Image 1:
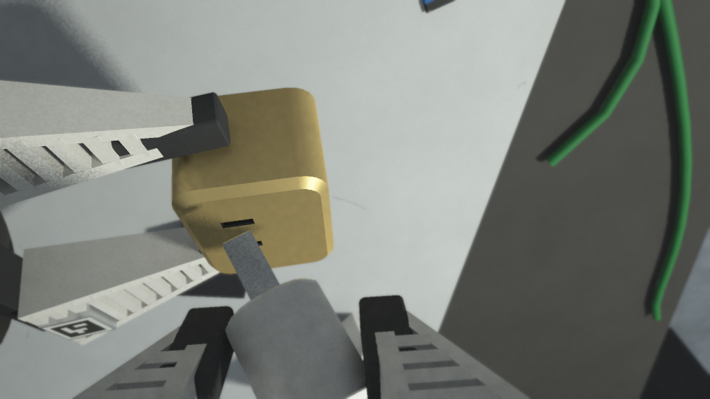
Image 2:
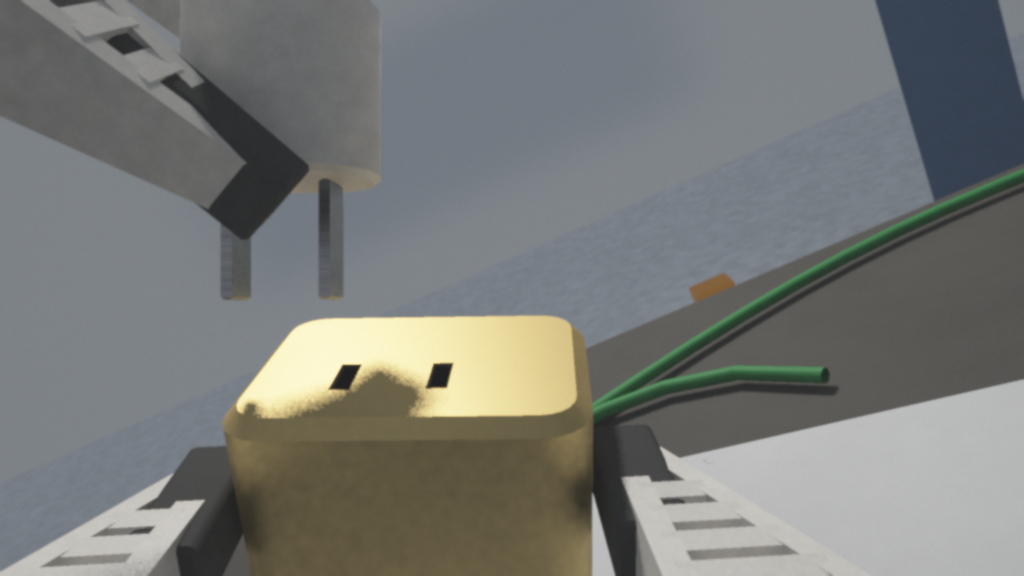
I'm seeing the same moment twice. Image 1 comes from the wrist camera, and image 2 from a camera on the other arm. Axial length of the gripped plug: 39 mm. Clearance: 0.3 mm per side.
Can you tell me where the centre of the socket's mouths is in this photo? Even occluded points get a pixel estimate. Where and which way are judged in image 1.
[242, 234]

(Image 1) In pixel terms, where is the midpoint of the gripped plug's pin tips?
[242, 249]

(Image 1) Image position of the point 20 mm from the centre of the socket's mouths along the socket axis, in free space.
[247, 312]

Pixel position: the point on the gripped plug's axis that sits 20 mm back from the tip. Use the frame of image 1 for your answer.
[283, 328]

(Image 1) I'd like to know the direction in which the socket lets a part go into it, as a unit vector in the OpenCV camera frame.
[-0.16, -0.87, 0.47]

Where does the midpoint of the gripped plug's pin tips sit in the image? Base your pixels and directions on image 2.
[283, 299]

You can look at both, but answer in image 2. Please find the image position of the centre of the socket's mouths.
[392, 375]

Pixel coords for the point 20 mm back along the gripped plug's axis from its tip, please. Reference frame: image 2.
[283, 148]

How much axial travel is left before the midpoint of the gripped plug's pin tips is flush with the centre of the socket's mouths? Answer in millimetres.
10.4 mm

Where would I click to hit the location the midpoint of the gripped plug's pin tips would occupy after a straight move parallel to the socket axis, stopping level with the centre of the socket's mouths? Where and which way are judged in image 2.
[294, 370]

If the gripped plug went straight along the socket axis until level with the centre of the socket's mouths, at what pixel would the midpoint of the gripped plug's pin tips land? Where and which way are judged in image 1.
[239, 207]

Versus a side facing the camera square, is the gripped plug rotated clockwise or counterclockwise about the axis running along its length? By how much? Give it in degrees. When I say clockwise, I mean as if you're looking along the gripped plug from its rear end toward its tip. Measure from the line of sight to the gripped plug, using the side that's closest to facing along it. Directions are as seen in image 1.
1° clockwise

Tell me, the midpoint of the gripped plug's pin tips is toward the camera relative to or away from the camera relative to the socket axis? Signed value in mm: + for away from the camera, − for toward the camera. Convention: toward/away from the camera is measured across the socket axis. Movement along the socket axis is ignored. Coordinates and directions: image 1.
-14.1

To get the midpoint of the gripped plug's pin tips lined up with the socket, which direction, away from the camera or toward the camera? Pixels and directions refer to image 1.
Away

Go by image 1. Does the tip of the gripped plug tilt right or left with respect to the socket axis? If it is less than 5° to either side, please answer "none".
Left
